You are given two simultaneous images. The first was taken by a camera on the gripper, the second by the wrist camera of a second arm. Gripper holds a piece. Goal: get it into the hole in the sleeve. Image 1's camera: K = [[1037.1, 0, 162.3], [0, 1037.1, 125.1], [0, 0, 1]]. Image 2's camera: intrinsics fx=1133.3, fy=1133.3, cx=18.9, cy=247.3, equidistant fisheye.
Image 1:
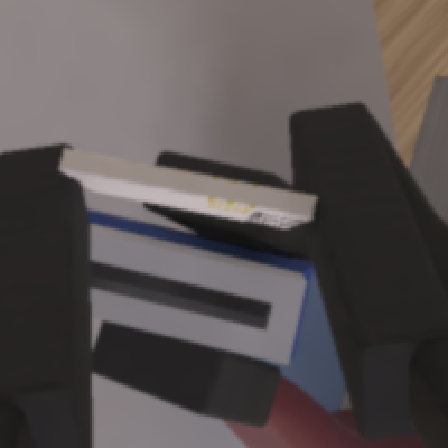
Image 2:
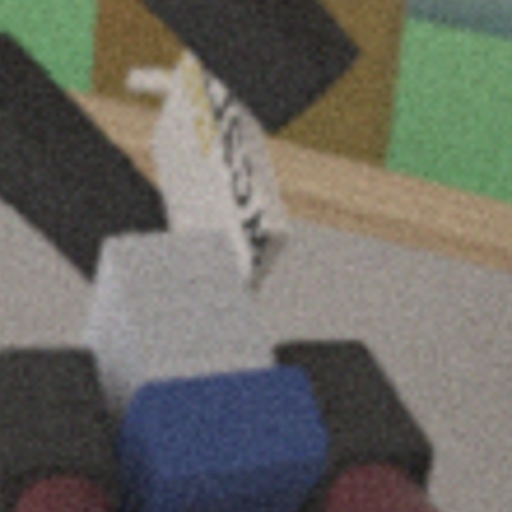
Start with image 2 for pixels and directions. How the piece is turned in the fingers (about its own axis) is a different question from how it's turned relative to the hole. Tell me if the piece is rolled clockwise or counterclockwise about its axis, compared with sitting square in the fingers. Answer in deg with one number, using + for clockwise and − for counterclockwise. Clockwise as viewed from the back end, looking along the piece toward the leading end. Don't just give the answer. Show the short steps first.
Across its leading end, its midline runs from x=231, y=307 to x=251, y=307
Square in the fingers, that would run from x=233, y=305 to x=250, y=309
So it's rolled about 19° clockwise
Answer: +19

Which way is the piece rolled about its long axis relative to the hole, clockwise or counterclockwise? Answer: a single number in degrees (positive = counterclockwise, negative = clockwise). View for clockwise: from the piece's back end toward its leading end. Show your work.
Across its leading end, its midline runs from x=231, y=307 to x=251, y=307
Matched to the hole, that would run from x=231, y=308 to x=251, y=307
So it's rolled about 2° counterclockwise
Answer: +2

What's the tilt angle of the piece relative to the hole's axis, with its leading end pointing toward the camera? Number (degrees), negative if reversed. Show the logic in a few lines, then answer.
Leading end at x=241, y=307
30 mm back along its center line: x=186, y=84
If it were straight, that would be at x=165, y=92
The difference has a component of 1.2 px toward the camera
At about 5.92 px/mm, that's 1.2 / 5.92 = 0.2 mm
Its back end leans asin(0.2 / 30) = 0° that way
Answer: 0

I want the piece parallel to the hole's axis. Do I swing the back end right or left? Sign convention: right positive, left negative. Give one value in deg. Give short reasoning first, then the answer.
Leading end at x=241, y=307
30 mm back along its center line: x=186, y=84
If it were straight, that would be at x=165, y=92
The difference has a component of 21.9 px right
At about 8.76 px/mm, that's 21.9 / 8.76 = 2.5 mm
Its back end leans asin(2.5 / 30) = 5° that way, so its leading end points left
Answer: -5

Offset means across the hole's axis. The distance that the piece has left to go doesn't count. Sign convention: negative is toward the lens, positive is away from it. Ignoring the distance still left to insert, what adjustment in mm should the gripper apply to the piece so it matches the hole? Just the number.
-4.4

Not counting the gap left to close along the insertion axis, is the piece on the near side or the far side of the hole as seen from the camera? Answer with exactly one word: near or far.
far
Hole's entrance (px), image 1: x=170, y=293
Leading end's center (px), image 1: x=190, y=201
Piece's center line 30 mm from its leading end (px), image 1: x=187, y=184
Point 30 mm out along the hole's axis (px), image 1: x=145, y=323
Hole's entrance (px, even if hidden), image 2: x=132, y=340
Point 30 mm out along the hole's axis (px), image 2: x=69, y=112
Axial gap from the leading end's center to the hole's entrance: 2.5 mm
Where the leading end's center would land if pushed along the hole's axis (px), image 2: x=248, y=328
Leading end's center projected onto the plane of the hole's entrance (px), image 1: x=191, y=201

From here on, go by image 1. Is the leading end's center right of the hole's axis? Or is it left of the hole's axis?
Right

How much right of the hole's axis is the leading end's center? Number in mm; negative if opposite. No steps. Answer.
+2.6
